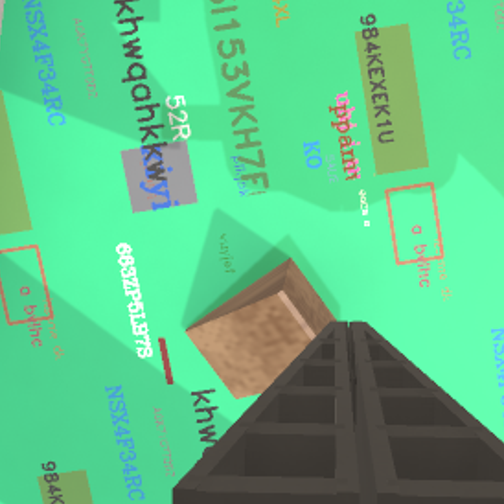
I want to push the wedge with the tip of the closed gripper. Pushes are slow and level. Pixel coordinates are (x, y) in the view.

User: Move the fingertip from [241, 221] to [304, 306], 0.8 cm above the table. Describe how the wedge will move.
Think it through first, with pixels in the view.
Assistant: In the view, it goes mostly down.
The center of mass is at [274, 330]. Projected to the push's height, it's at [276, 326].
The push's line passes right of the center of mass.
Pushing down, right of the center of mass, turns it clockwise.
Answer: It slides, and turns clockwise by about 50° (seen from above).
